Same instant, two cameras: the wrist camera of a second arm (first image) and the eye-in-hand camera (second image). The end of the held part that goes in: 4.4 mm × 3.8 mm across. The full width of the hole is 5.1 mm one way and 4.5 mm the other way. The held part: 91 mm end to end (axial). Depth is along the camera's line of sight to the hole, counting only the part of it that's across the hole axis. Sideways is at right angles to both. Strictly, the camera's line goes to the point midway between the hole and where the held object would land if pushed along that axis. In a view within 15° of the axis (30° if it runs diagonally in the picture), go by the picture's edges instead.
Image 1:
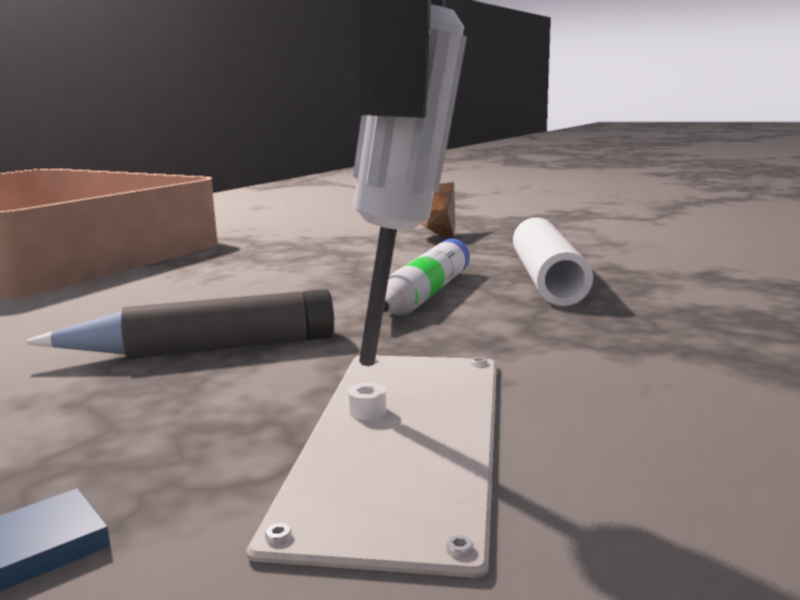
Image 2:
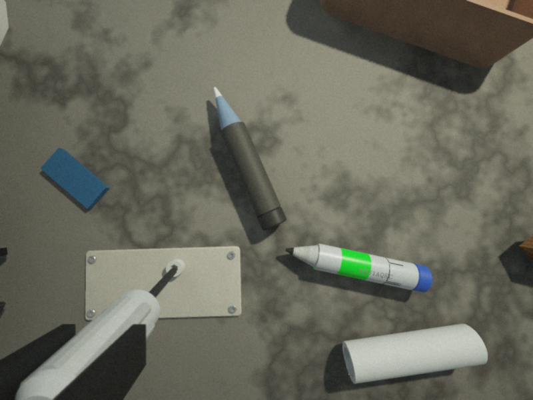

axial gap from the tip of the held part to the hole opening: 6.6 mm
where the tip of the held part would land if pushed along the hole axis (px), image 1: (367, 386)
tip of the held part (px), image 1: (366, 363)
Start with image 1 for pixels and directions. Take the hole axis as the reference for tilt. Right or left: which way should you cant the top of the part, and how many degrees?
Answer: Left, 11 degrees
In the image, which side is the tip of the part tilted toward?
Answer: Left
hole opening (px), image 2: (173, 268)
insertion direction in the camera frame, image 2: [0.00, 0.06, 1.00]
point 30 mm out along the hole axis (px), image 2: (152, 281)
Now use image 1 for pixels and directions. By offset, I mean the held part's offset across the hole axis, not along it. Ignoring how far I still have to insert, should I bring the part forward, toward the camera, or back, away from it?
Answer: I should bring it forward.
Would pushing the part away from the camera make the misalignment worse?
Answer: Yes
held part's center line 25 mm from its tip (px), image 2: (156, 290)
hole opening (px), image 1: (366, 390)
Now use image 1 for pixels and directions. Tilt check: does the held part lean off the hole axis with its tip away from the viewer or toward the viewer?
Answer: away
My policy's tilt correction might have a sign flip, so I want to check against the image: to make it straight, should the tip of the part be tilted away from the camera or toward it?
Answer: The tip should be tilted toward the camera.
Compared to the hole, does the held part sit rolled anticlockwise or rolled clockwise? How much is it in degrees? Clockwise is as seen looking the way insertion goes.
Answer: Hard to tell from this view: probably between 7° clockwise and 22° anticlockwise. A closer look or another angle would help.
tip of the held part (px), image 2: (173, 270)
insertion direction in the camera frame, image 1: [0.03, 0.96, 0.29]
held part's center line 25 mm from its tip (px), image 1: (380, 276)
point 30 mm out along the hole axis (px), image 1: (362, 282)
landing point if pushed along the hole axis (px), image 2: (177, 268)
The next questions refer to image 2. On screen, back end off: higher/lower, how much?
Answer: Lower, 10°
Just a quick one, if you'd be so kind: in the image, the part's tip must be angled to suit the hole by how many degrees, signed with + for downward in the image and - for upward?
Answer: +10°
